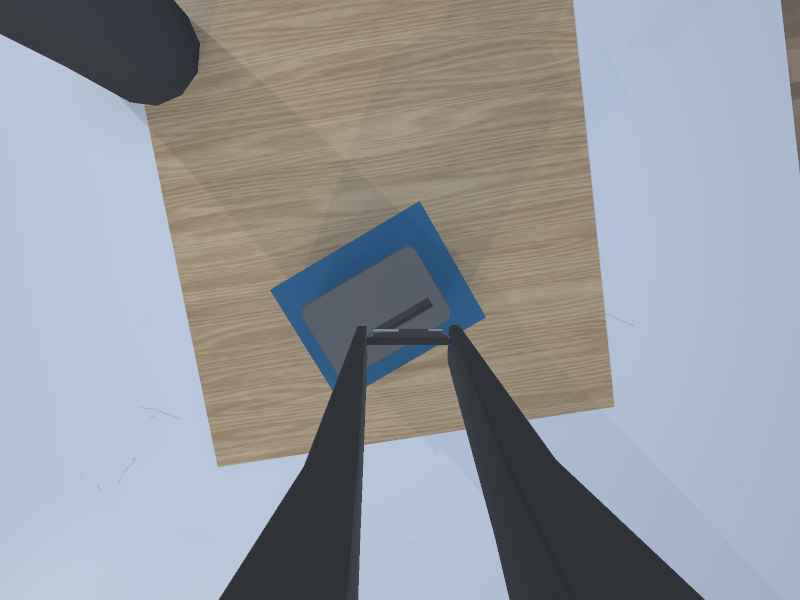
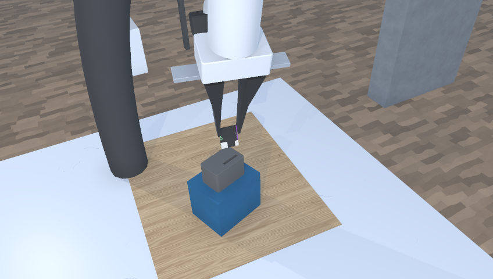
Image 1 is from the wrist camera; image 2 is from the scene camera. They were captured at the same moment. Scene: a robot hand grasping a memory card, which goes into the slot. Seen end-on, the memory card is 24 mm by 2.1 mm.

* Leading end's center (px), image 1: (407, 331)
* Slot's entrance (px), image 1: (403, 317)
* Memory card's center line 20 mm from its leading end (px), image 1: (408, 337)
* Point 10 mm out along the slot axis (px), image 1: (404, 321)
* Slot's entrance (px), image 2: (230, 159)
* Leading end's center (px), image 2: (230, 146)
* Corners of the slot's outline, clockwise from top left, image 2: (222, 163), (235, 153), (237, 155), (224, 164)
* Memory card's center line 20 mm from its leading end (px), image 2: (228, 134)
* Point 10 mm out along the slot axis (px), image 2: (229, 153)
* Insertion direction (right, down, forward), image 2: [0.03, 0.77, 0.63]
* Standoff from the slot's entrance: 23.6 mm
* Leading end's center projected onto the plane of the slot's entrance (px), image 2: (231, 159)
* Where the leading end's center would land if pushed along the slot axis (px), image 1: (405, 321)

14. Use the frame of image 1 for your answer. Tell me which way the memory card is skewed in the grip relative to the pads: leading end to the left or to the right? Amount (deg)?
Right, 3°

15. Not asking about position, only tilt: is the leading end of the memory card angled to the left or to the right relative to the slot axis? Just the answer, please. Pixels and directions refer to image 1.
Right

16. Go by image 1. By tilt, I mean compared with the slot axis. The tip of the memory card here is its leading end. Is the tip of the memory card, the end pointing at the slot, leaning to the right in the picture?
Yes

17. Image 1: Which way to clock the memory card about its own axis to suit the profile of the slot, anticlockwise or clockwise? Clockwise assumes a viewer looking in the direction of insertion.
Anticlockwise

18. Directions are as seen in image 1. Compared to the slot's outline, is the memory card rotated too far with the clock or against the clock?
with

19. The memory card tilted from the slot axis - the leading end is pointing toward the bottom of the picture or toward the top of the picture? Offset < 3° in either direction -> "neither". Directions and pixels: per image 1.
Down

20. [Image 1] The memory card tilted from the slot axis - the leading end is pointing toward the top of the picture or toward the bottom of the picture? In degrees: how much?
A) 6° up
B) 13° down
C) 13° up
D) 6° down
D

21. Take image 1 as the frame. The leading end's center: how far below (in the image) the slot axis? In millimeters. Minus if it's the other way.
1.5

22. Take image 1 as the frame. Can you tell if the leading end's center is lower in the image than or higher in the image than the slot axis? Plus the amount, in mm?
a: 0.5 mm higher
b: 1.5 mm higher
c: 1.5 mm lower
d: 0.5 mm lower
c
